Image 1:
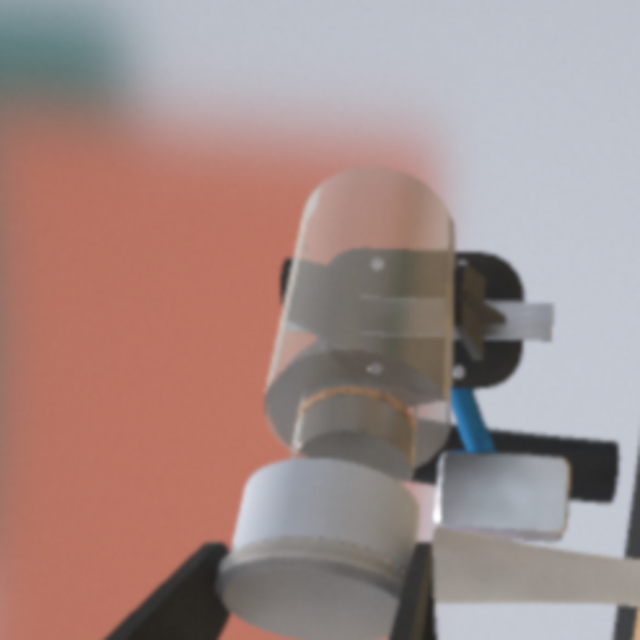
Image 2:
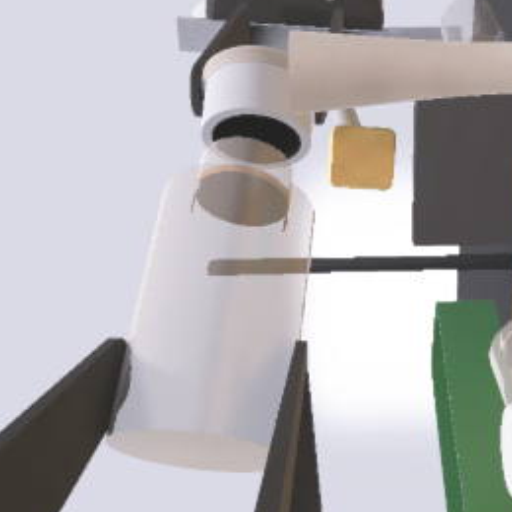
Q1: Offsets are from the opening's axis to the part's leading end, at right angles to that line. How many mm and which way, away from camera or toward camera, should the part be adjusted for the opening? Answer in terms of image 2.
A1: 11.7 mm away from the camera.

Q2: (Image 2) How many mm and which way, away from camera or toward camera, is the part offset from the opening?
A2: 11.7 mm toward the camera.

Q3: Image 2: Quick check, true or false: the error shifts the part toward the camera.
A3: True

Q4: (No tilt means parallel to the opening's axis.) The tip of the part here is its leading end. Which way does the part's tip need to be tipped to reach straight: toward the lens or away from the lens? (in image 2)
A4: Toward the lens, by 6°.

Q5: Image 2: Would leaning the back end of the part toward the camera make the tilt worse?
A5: Yes

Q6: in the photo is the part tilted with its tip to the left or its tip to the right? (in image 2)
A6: right

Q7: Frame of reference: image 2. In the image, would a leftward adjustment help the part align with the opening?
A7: No
